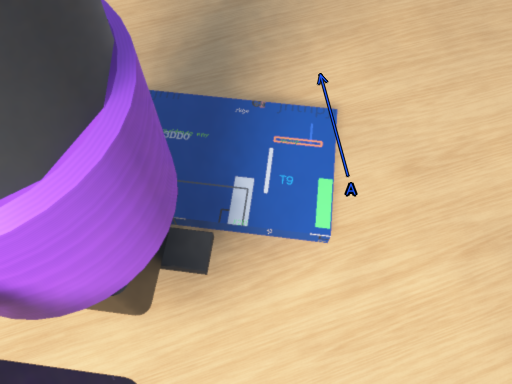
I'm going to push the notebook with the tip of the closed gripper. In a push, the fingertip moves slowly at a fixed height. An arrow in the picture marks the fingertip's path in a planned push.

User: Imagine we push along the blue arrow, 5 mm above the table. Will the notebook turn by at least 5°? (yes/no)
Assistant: yes
